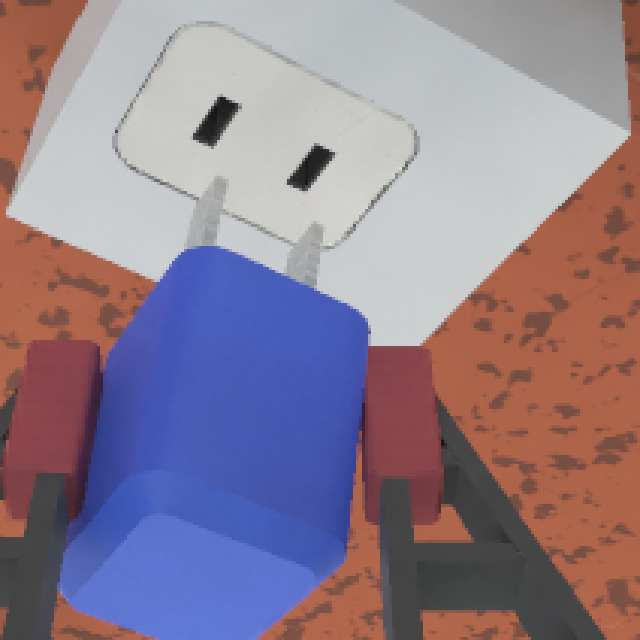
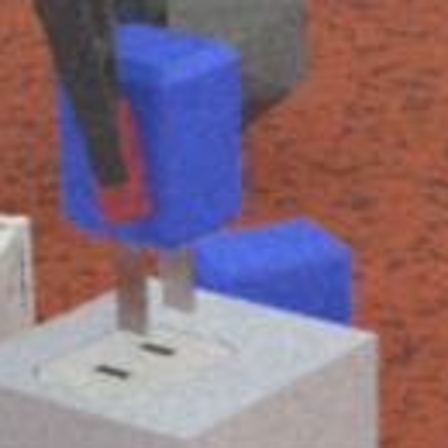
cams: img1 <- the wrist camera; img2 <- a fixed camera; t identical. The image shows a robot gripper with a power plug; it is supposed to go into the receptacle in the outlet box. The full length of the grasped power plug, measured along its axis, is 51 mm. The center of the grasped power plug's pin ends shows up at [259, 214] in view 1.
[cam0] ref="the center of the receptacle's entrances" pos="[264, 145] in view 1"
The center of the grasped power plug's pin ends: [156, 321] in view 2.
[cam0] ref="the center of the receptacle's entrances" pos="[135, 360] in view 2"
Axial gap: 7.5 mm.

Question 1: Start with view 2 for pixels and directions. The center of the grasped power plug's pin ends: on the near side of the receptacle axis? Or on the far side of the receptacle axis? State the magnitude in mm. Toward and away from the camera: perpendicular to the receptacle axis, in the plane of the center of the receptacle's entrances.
0.5 mm to the near side

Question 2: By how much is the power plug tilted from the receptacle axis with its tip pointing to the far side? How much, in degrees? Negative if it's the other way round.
1

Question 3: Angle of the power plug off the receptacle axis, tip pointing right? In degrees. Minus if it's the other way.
0

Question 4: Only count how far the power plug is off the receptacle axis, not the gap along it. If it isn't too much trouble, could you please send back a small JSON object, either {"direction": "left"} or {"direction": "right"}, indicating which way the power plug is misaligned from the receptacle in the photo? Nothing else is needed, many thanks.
{"direction": "right"}

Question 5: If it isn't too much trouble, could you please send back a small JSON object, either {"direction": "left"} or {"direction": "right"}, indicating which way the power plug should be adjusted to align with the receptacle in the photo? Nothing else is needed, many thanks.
{"direction": "left"}

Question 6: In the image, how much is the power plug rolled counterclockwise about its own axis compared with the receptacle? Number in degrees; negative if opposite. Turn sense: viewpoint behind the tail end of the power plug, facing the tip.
0

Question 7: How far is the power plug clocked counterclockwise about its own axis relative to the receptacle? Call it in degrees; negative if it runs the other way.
0

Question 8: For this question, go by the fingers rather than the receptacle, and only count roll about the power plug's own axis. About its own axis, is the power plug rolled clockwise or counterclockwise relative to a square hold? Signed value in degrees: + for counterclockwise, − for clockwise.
-27
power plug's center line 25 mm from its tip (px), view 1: [229, 377]
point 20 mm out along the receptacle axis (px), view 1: [243, 266]
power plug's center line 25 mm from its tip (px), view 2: [151, 189]
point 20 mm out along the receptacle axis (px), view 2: [130, 255]
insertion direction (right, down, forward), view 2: [0.02, 0.92, 0.40]
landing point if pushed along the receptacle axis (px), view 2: [157, 360]
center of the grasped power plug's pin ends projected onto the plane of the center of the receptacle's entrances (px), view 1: [267, 171]
